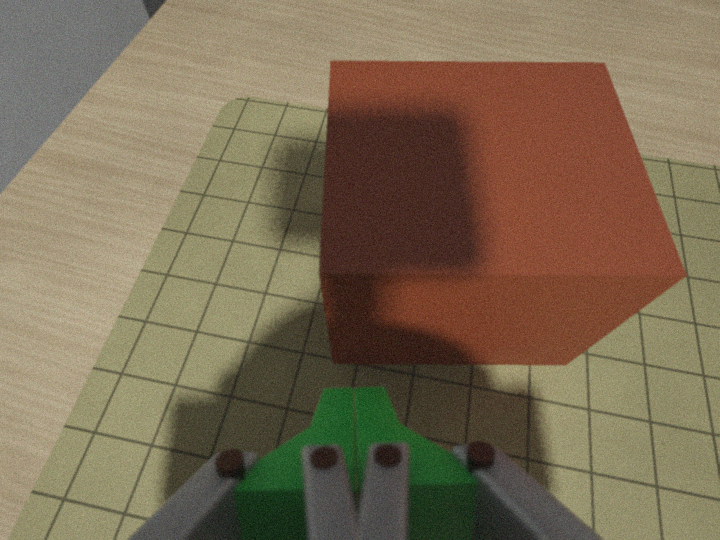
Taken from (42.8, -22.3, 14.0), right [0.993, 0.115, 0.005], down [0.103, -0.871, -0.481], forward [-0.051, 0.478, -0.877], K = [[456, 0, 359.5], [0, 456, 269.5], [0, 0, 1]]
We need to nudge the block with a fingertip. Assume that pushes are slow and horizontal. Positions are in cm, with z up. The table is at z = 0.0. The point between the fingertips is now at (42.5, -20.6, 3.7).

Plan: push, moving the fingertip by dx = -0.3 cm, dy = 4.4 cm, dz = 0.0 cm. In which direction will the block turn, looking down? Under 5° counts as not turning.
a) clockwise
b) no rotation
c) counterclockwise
a

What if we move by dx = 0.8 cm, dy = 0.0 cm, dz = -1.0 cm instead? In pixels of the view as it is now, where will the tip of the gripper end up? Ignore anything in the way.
(390, 443)

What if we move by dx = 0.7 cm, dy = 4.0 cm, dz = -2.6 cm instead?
(394, 315)
